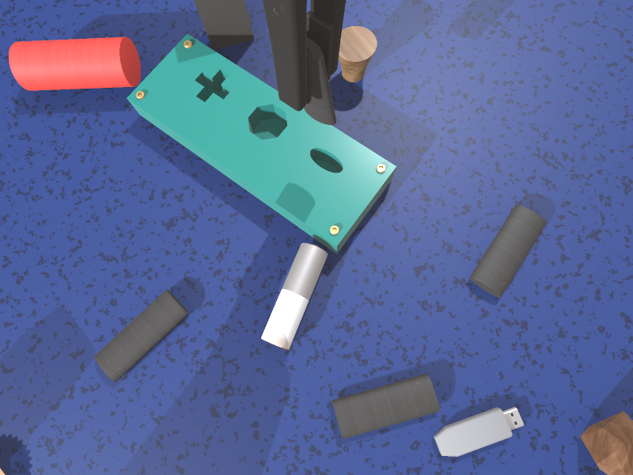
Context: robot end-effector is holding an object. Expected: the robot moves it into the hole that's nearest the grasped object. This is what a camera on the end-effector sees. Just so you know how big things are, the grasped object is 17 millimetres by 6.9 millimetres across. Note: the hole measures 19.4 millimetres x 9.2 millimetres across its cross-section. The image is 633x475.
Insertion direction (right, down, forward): [0.05, 0.27, 0.96]

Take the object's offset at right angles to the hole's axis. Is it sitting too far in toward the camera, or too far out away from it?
Too far out away from it

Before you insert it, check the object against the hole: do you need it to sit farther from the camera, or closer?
Closer

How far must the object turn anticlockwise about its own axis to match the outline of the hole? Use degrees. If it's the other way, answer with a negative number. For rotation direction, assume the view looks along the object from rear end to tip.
0
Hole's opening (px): (326, 160)

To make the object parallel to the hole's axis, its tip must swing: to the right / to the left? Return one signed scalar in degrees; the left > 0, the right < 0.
6

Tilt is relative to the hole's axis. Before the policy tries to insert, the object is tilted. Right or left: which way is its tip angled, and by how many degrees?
Right, 6 degrees
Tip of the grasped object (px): (319, 113)
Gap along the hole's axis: 35 mm
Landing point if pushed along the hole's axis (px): (321, 151)

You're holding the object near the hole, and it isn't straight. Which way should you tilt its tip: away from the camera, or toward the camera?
toward

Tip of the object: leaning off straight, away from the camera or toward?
Away
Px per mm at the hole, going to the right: 2.0
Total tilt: 7°
